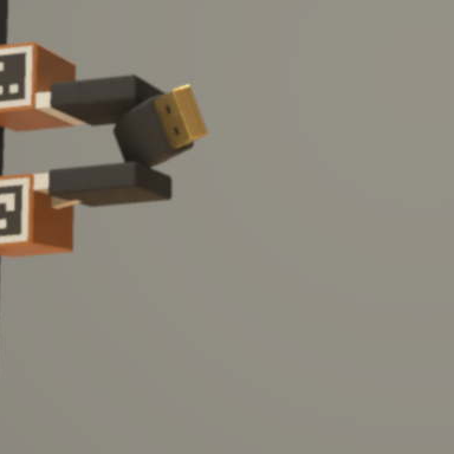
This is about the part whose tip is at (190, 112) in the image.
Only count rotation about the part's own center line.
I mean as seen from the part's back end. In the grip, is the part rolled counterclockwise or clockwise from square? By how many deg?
21 degrees clockwise

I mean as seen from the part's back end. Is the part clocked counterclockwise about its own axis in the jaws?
No

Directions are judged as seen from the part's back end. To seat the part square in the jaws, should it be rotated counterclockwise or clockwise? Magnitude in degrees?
21 degrees counterclockwise
